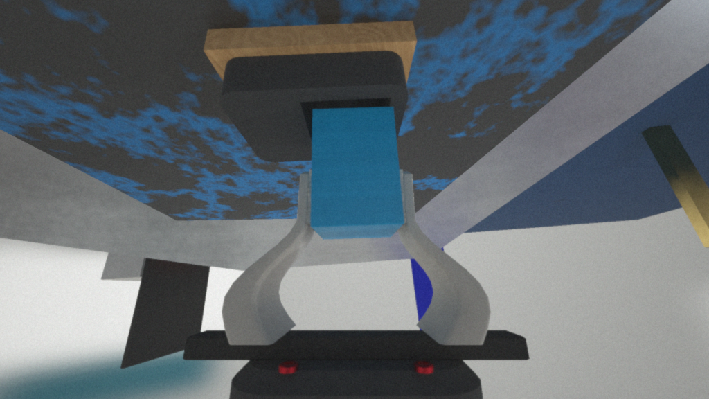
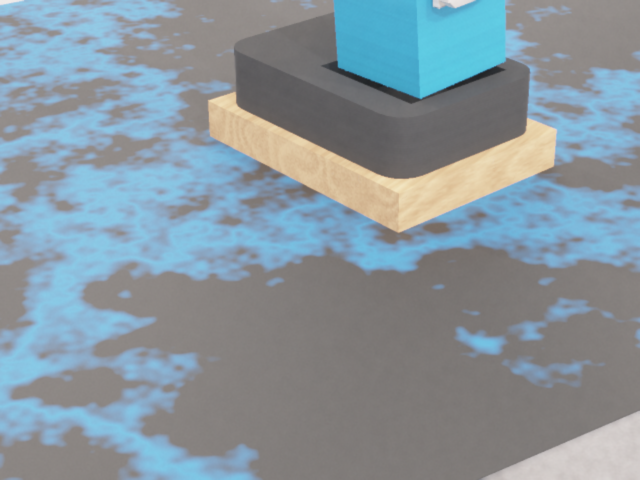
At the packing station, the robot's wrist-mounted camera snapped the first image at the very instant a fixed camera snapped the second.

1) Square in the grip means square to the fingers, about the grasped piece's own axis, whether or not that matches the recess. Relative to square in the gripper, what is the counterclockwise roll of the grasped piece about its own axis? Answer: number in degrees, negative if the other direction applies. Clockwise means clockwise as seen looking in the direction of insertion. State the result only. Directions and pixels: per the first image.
0
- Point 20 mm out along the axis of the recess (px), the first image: (349,174)
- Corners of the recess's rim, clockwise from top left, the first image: (299,102), (390,97), (382,147), (314,150)
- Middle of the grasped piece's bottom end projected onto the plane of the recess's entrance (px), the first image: (353,127)

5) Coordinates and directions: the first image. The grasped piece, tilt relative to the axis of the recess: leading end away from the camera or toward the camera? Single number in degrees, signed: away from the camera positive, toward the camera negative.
-4
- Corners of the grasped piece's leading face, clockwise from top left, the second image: (338,68), (422,34), (505,62), (420,99)
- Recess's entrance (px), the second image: (413,67)
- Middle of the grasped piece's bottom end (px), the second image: (421,65)
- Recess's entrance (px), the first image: (347,127)
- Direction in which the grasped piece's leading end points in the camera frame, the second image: [0.07, 0.87, 0.49]
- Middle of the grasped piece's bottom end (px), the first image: (353,129)
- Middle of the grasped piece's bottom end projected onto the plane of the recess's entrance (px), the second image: (421,70)
